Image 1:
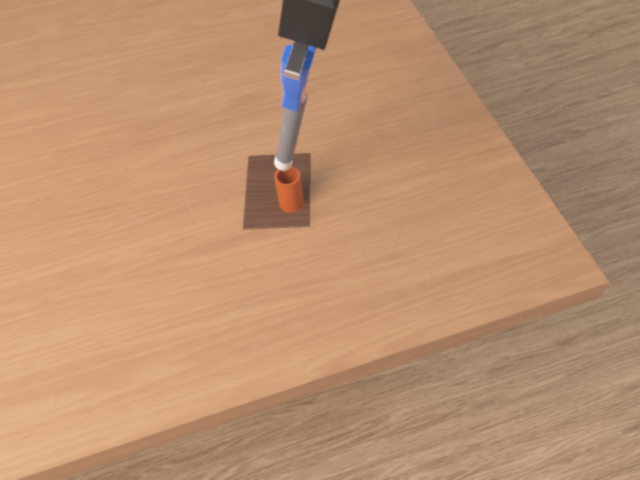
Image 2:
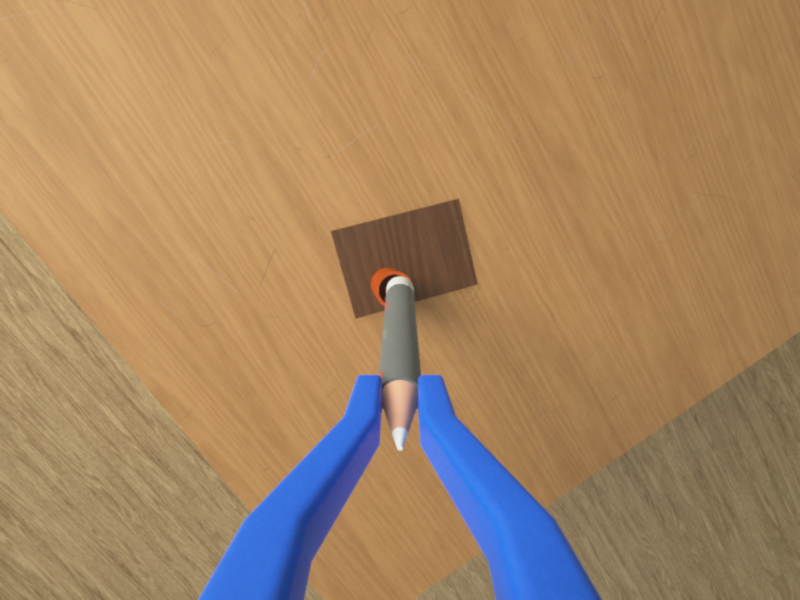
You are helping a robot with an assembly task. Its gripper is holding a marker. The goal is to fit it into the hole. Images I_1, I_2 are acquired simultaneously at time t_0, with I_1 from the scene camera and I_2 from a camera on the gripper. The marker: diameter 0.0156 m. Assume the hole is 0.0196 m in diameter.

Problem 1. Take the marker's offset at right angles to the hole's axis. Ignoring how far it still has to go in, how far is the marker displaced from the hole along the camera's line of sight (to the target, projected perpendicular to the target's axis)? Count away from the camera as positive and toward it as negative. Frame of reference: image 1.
+2 mm
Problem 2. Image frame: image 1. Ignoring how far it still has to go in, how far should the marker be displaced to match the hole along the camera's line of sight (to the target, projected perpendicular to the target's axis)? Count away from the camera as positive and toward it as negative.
-2 mm
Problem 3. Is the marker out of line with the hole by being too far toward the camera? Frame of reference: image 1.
No
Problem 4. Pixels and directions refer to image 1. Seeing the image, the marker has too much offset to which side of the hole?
The left
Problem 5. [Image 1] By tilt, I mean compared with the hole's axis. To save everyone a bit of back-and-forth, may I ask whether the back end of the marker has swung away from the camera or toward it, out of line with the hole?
Toward
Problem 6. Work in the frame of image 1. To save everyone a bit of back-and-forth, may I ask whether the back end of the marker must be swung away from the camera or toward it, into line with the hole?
Away
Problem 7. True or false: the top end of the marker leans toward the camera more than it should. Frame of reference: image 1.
True
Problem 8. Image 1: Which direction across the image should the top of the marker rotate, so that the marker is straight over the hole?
Left
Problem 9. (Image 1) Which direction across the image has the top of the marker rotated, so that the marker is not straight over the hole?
Right
